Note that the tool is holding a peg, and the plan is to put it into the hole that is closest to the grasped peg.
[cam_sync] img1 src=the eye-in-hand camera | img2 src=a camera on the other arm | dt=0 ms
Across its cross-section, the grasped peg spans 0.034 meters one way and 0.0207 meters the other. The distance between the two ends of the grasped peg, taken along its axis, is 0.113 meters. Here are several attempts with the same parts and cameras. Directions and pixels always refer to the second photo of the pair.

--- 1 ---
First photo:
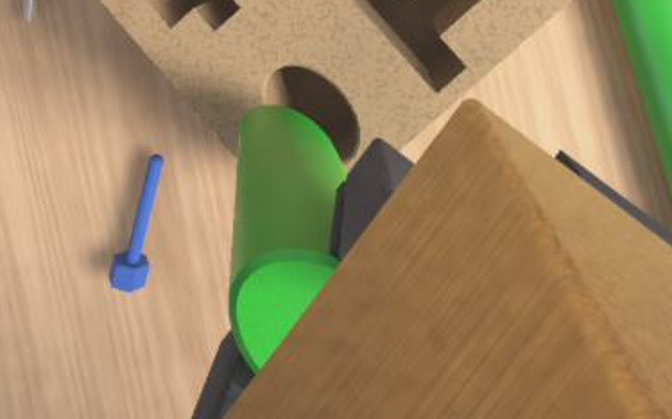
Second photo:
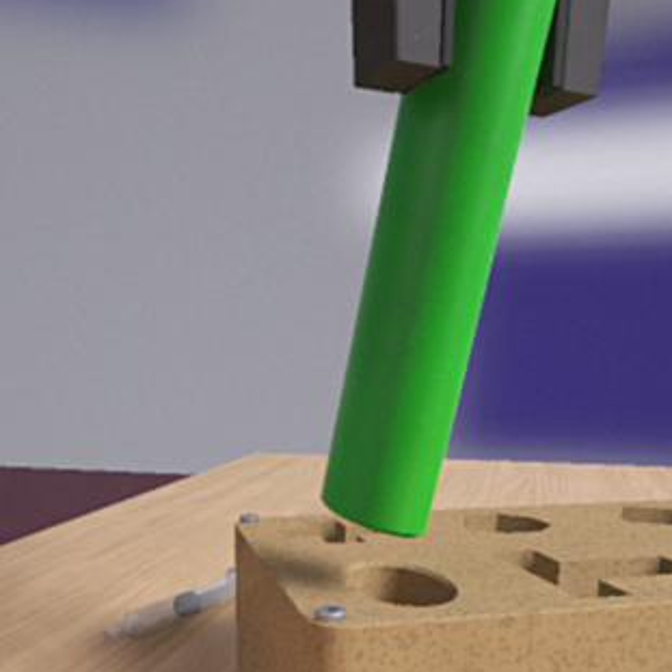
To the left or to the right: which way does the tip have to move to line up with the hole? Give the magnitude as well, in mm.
right, 7 mm

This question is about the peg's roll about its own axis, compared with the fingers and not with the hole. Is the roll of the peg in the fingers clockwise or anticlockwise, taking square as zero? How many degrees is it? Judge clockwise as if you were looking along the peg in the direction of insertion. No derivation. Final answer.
0 degrees

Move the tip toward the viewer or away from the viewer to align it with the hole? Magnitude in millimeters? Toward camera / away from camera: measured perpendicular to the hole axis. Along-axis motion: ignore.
away, 3 mm

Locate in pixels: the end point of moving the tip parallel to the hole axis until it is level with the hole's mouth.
(368, 584)

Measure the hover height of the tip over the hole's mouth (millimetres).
16 mm

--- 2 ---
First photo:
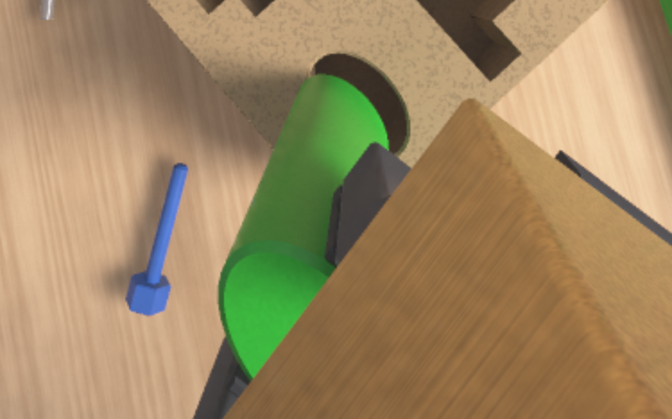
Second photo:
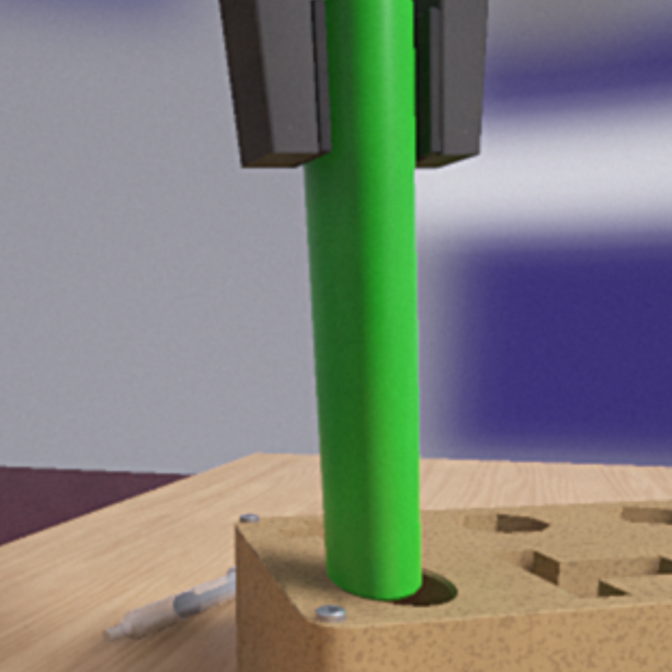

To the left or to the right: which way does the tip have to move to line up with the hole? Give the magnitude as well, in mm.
right, 6 mm

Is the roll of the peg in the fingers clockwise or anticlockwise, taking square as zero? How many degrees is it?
clockwise, 13 degrees

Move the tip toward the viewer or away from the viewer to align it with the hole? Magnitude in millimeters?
away, 3 mm

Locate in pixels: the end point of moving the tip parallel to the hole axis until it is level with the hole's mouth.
(372, 583)

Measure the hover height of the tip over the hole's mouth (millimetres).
1 mm

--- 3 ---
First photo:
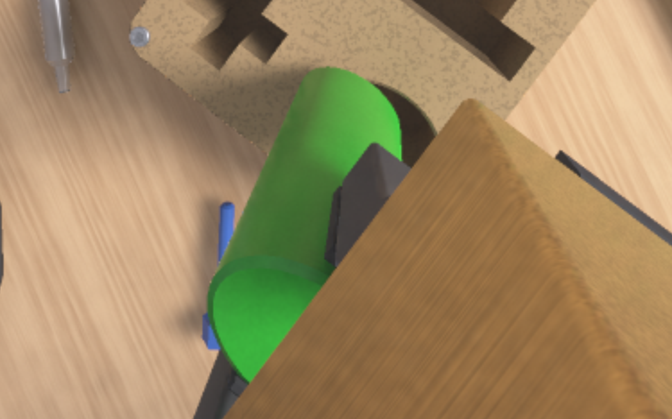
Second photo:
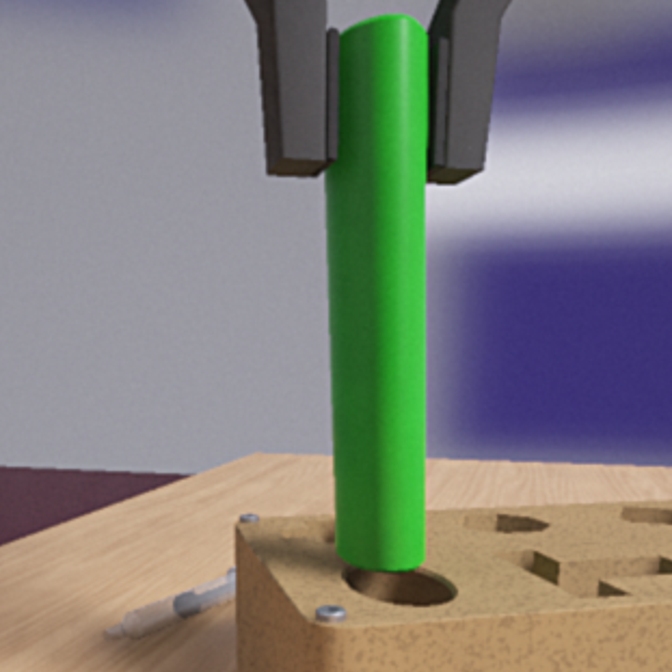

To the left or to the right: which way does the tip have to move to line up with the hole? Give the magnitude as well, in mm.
right, 5 mm

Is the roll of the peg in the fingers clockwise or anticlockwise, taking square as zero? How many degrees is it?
0 degrees

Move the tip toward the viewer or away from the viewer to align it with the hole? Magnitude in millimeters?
toward, 12 mm

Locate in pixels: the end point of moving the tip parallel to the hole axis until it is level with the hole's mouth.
(378, 568)

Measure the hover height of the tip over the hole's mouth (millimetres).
3 mm
